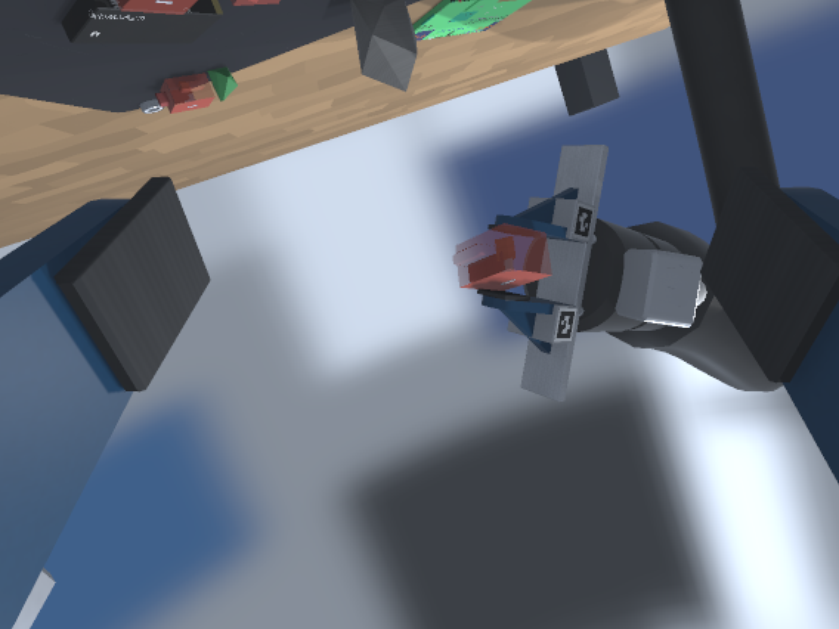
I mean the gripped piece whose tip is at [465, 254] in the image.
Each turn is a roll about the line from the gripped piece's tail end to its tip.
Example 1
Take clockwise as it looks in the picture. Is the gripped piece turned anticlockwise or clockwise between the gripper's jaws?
Anticlockwise
